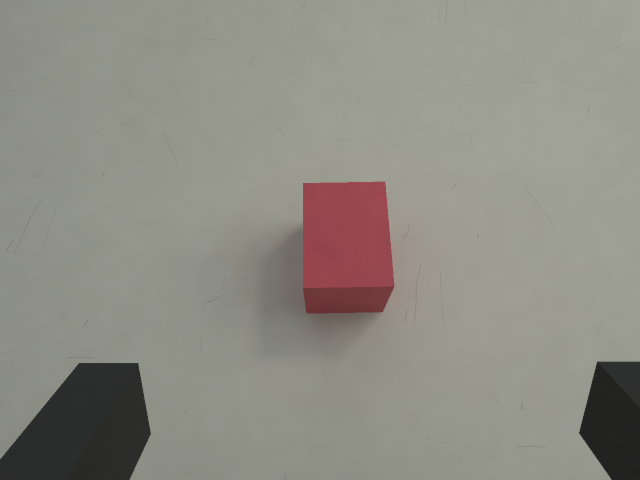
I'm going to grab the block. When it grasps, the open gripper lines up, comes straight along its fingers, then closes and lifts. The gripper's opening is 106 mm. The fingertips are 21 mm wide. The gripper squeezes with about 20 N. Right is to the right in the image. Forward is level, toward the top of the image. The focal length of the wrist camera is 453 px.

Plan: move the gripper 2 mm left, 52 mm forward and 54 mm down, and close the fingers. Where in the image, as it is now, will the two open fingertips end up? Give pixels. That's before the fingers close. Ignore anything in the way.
[209, 271] and [476, 270]

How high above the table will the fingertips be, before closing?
41 mm

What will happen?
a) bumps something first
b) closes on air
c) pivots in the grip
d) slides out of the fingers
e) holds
e

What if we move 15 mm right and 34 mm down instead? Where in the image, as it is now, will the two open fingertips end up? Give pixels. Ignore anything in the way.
[231, 407] and [575, 406]

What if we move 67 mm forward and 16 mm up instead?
[163, 131] and [557, 129]
